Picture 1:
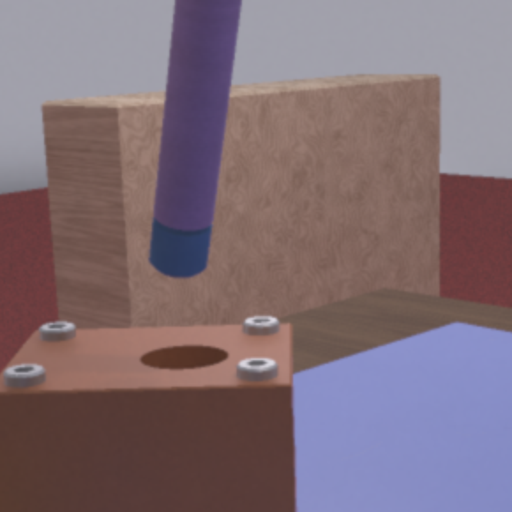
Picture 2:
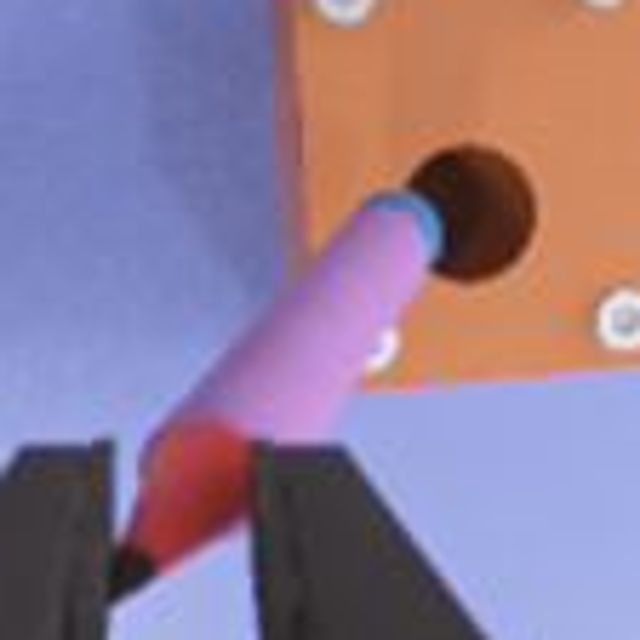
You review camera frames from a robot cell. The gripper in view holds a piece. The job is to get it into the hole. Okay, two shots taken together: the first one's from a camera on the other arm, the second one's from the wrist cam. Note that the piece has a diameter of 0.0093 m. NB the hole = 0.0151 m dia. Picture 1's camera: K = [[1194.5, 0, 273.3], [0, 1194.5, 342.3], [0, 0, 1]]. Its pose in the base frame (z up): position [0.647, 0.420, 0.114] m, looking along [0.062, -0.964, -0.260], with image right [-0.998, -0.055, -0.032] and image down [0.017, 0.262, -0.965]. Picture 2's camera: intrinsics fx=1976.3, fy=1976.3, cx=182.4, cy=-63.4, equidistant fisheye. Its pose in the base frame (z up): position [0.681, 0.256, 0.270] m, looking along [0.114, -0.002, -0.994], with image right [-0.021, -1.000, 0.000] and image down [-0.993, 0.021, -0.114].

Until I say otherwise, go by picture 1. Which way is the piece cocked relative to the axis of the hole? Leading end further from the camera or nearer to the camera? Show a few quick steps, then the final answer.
If it were straight, the piece would be seen about 79° from end-on
It's seen about 61° from end-on
Its rear end leans 79 - 61 = 18° nearer to the camera, so its leading end points further from the camera
So: further
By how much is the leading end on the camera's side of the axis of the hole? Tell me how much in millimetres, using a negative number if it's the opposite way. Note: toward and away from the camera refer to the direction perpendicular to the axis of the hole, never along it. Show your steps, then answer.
Leading end at (177, 266), hole at (184, 357)
Gap along the axis ≈ 17.5 mm
Pushed straight in, it lands at (183, 373)
Its miss has a component of 16.4 px nearer to the camera
Scale that way ≈ 1.66 px/mm
Offset = 16.4 / 1.66 = 9.9 mm
So: +9.9
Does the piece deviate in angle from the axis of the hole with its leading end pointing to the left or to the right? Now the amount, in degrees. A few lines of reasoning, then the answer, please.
Leading end at (177, 266)
30 mm back along its center line: (198, 86)
If it were straight, that would be at (166, 72)
The difference has a component of 30.2 px to the right
At about 6.78 px/mm, that's 30.2 / 6.78 = 4.5 mm
Its rear end leans asin(4.5 / 30) = 9° that way, so its leading end points to the left
So: left, 9°
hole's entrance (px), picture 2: (468, 214)
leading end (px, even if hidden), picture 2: (394, 232)
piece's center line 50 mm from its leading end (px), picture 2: (275, 389)
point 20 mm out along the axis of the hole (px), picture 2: (497, 219)
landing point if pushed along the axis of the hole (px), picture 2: (377, 227)
